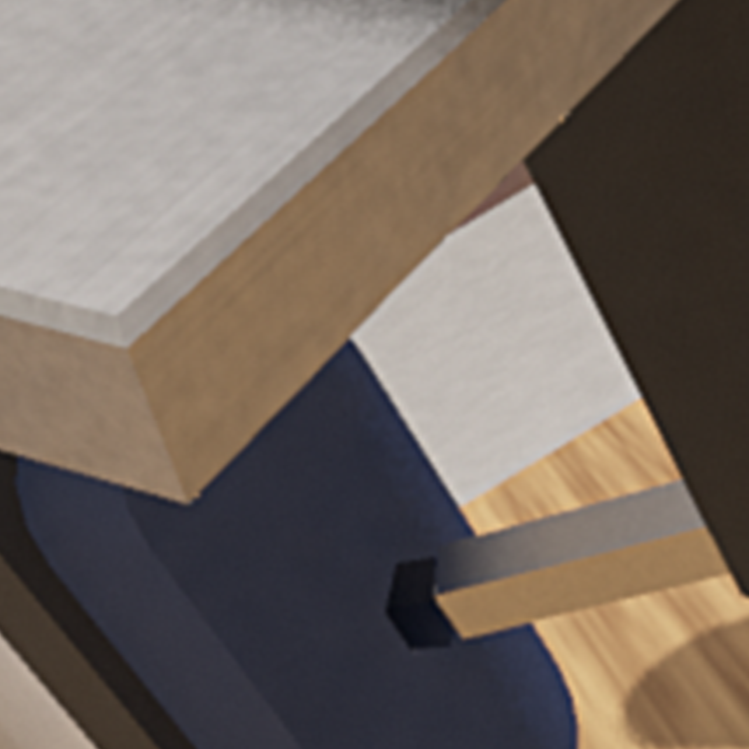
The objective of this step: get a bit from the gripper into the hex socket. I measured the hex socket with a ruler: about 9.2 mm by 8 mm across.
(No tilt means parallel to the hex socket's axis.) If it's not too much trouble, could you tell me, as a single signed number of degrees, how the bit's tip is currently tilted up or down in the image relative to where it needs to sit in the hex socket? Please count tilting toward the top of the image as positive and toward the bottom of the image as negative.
-6°
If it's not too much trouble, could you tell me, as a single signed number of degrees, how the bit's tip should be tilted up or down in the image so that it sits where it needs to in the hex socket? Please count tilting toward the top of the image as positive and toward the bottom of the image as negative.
+6°
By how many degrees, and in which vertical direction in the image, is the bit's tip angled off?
6° down
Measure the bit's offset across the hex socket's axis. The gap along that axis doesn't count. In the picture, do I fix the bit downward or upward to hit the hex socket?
Fix it downward in the picture.
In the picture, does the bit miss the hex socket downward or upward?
It misses upward in the picture.
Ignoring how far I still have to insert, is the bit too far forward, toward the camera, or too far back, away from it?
It's too far forward.
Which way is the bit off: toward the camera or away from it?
Toward the camera, 4.5 mm.
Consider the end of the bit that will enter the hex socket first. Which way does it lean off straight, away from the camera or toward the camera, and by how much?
Toward the camera, 9°
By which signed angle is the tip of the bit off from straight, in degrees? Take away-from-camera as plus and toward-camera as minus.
-9°
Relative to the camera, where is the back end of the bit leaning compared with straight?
Away from the camera
